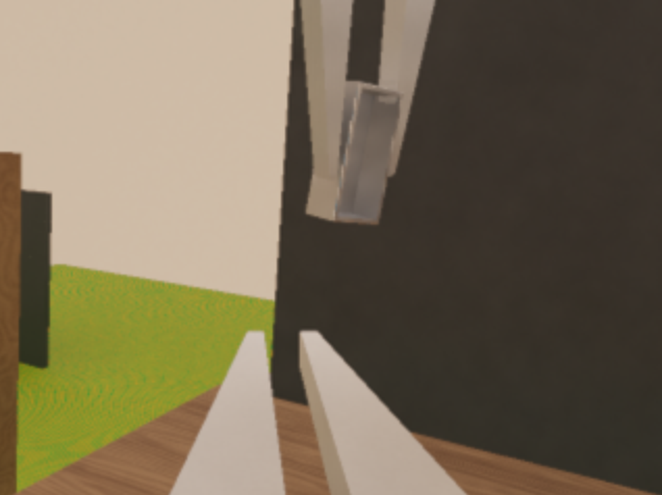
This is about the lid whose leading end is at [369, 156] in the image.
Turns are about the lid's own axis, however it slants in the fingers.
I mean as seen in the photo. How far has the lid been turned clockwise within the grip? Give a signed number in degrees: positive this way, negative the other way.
8
